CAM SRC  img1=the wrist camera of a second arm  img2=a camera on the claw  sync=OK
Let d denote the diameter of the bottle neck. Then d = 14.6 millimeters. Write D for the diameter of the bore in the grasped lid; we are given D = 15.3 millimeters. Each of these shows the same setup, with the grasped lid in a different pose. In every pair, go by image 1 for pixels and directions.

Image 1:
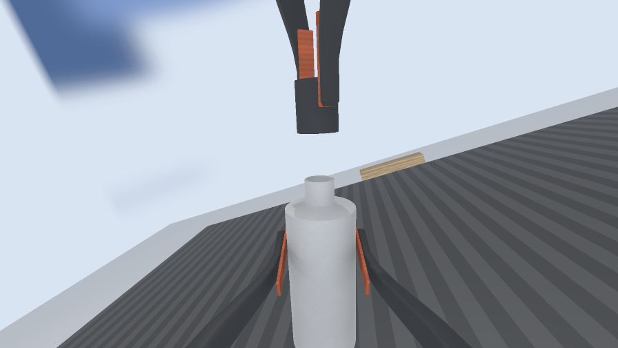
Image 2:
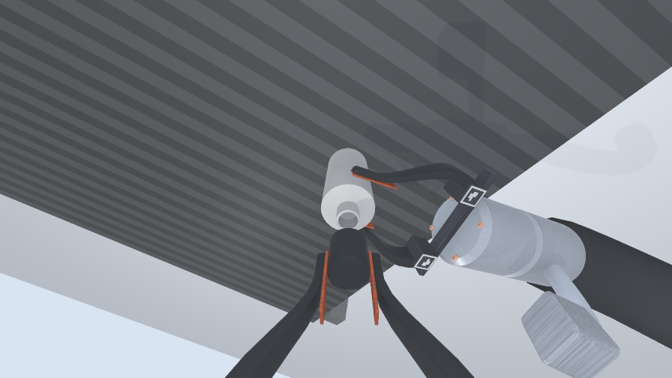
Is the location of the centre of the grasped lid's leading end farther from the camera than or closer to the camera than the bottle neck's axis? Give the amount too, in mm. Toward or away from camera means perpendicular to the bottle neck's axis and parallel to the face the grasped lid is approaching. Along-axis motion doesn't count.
0.0 mm
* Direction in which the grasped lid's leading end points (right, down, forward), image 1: [0.04, 0.97, 0.23]
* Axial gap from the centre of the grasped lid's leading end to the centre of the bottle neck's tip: 22.4 mm

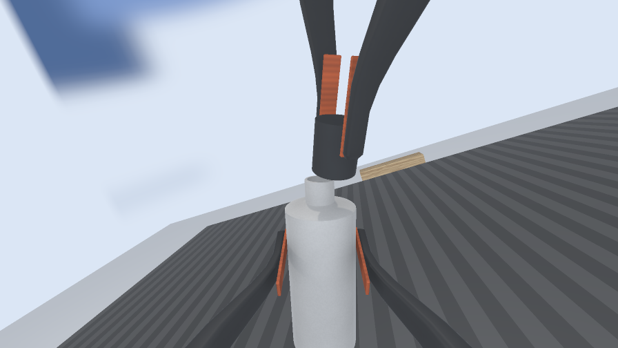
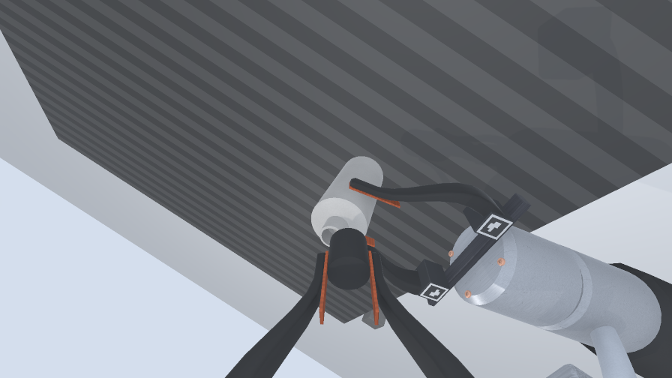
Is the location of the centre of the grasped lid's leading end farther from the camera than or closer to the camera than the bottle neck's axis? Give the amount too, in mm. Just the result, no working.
Closer, 9.0 mm
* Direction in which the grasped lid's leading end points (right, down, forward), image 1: [-0.05, 0.90, 0.43]
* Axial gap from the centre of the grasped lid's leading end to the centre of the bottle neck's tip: 5.8 mm

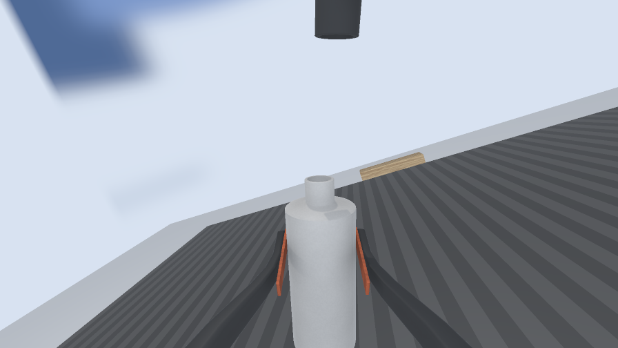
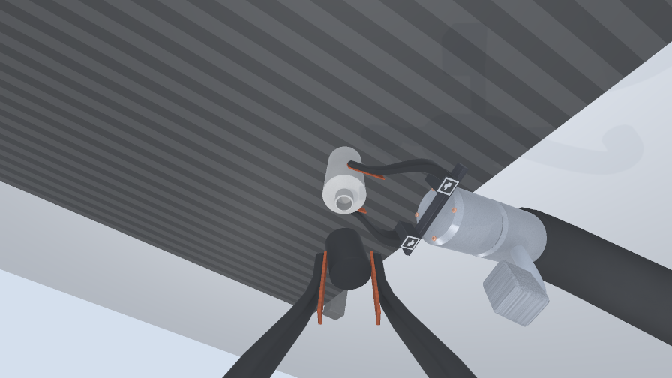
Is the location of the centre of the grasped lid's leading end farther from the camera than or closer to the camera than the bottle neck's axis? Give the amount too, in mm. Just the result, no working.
Farther, 4.6 mm
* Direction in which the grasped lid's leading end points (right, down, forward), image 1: [-0.01, 0.93, 0.38]
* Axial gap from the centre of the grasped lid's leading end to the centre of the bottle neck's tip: 64.1 mm

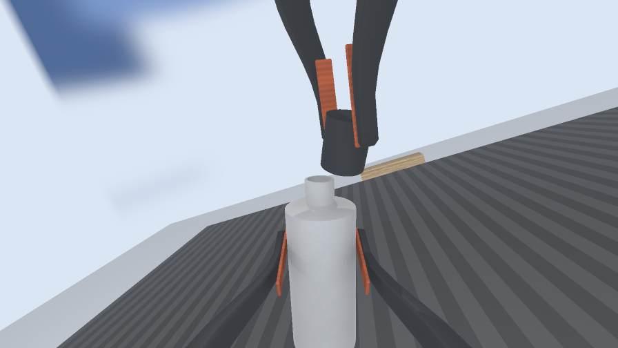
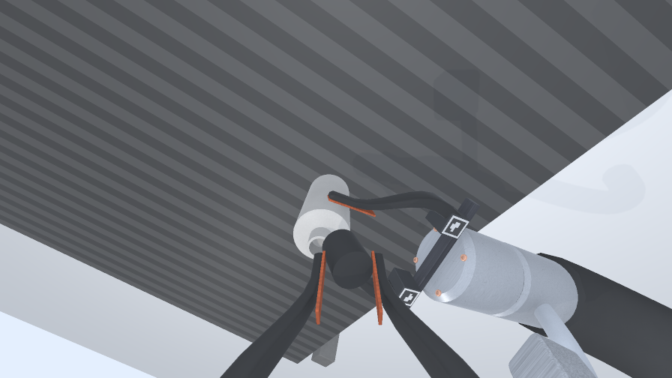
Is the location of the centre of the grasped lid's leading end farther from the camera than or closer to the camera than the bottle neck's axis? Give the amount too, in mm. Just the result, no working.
Closer, 7.6 mm
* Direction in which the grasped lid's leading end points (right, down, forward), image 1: [-0.08, 0.88, 0.48]
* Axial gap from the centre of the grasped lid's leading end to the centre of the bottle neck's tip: 7.5 mm

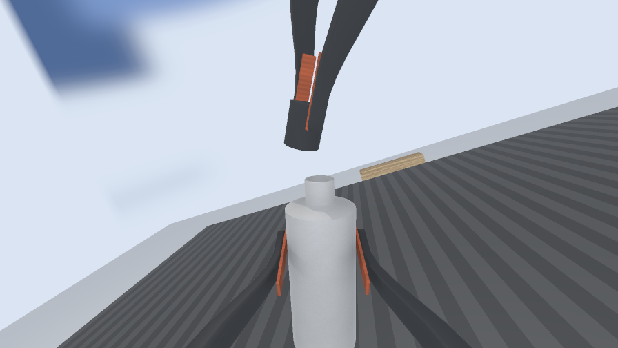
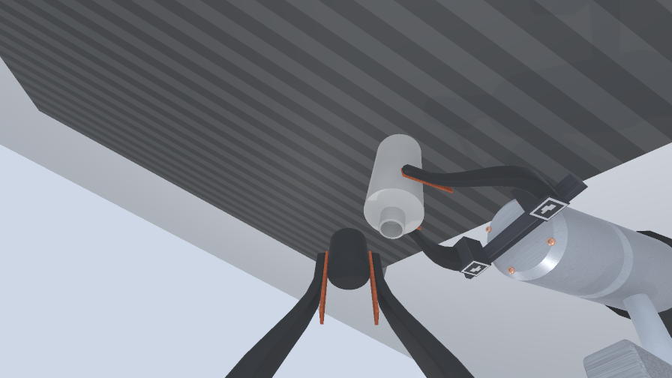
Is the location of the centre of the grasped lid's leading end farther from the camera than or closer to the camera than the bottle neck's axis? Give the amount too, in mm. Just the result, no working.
Farther, 19.9 mm
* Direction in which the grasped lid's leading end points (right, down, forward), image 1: [-0.18, 0.92, 0.34]
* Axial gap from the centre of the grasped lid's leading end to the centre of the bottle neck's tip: 14.2 mm

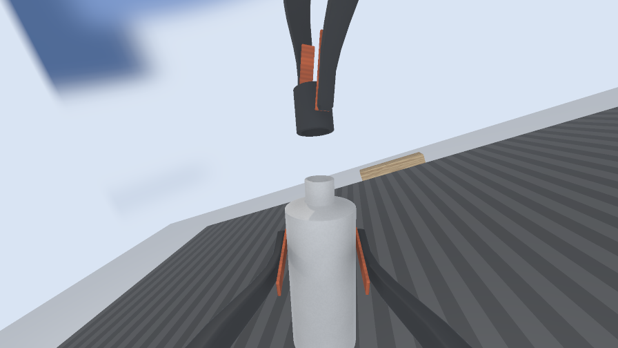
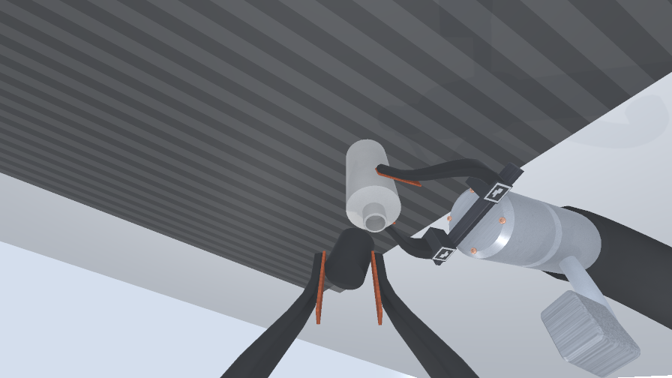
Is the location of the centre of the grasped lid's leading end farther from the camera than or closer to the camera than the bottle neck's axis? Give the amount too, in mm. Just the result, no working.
Farther, 12.8 mm
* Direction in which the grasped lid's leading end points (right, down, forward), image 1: [0.08, 0.99, -0.07]
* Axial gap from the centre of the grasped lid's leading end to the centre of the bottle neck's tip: 21.7 mm
